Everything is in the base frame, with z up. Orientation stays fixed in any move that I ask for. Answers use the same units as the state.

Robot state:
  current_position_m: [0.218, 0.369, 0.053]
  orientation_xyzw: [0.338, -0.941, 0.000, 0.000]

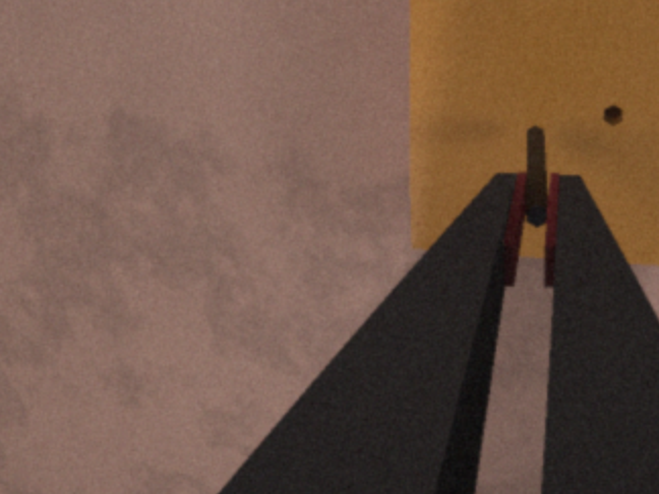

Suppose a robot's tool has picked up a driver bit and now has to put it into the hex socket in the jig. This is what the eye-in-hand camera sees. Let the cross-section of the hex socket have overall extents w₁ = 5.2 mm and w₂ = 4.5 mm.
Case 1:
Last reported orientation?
[0.338, -0.941, 0.000, 0.000]
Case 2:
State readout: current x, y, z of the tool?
[0.218, 0.369, 0.053]
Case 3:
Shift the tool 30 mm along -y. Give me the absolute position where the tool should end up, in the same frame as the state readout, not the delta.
[0.218, 0.339, 0.053]
